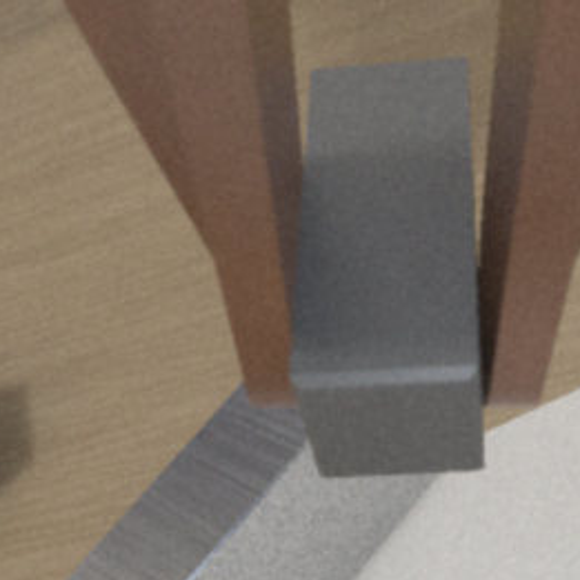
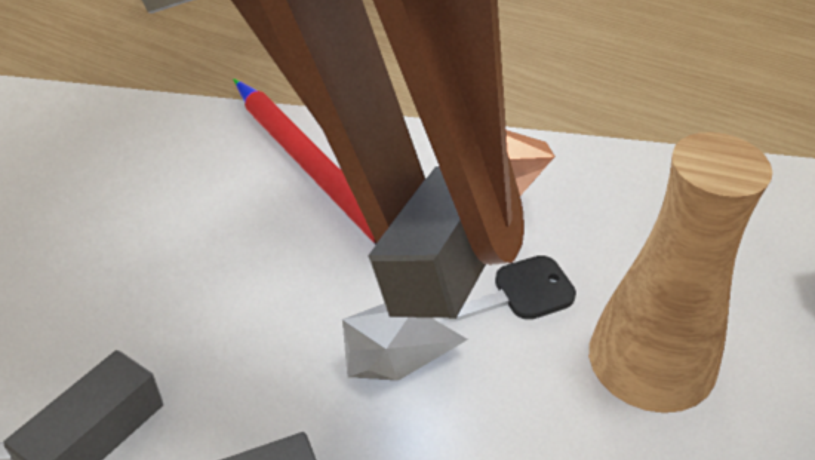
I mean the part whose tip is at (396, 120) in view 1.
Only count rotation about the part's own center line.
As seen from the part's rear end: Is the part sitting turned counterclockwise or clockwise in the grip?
counterclockwise
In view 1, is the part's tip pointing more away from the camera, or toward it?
away
